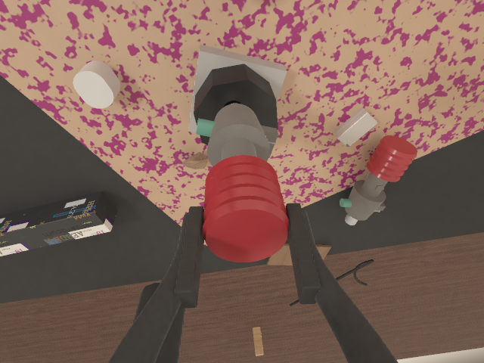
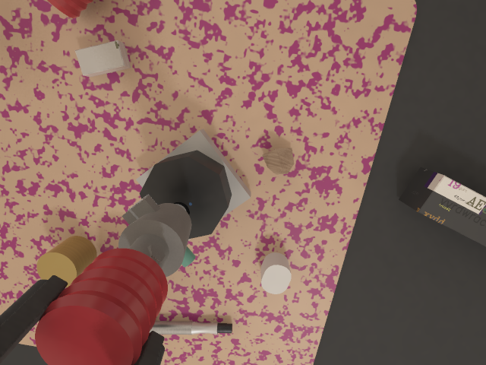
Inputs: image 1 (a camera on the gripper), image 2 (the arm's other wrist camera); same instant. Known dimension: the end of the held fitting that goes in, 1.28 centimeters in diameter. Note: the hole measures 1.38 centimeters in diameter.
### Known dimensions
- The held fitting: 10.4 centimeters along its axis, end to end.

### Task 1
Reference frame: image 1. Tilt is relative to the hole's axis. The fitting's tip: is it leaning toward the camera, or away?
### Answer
away
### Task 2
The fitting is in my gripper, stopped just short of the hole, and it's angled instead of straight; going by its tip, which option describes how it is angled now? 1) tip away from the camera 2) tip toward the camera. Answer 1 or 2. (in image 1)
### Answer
1
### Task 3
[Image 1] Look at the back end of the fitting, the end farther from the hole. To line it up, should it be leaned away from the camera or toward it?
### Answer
Away
